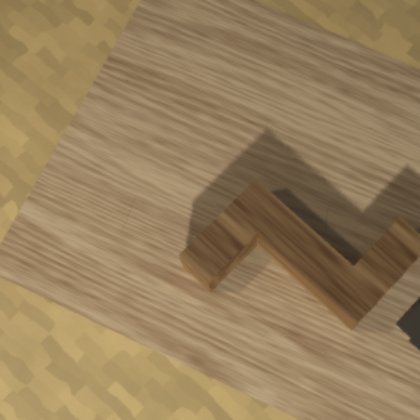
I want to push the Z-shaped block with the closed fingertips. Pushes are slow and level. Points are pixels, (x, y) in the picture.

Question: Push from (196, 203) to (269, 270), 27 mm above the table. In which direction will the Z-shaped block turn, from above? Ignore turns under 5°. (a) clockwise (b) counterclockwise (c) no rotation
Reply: b
